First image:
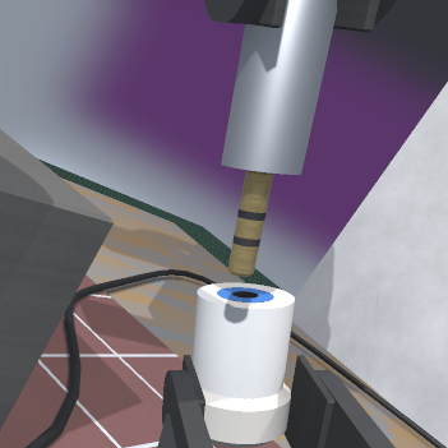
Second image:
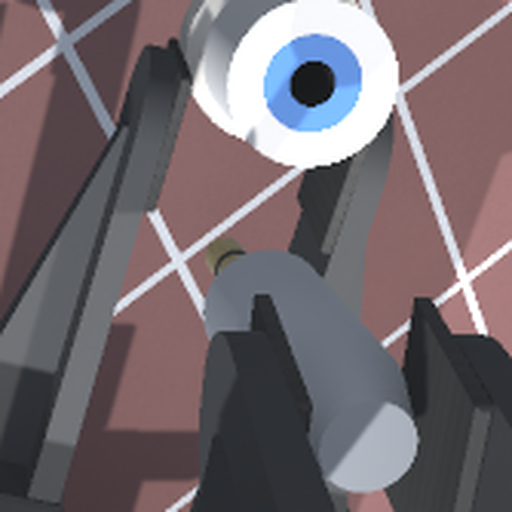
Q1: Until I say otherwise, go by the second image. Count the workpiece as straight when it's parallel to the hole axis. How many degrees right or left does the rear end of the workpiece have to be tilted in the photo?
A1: 5° left.
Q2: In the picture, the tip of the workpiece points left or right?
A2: left
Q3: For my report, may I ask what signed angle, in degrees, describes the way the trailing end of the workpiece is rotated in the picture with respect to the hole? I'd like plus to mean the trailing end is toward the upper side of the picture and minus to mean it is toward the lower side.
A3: -2°
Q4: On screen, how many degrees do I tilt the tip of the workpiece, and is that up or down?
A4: 2°, down
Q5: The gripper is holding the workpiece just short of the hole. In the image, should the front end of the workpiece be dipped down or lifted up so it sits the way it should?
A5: down
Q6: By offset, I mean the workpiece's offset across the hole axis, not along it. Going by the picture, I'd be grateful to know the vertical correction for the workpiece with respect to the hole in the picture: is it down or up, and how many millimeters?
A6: Up, 14 mm
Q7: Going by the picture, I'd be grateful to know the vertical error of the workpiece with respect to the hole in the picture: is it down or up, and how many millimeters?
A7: Down, 14 mm
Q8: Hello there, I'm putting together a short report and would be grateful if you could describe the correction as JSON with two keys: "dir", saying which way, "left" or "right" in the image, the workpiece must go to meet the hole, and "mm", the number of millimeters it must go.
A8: {"dir": "right", "mm": 9}
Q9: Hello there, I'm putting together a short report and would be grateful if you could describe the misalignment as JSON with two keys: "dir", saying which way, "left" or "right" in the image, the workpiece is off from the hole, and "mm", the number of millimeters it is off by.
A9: {"dir": "left", "mm": 9}
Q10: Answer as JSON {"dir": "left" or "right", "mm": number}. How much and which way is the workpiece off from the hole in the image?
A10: {"dir": "left", "mm": 9}
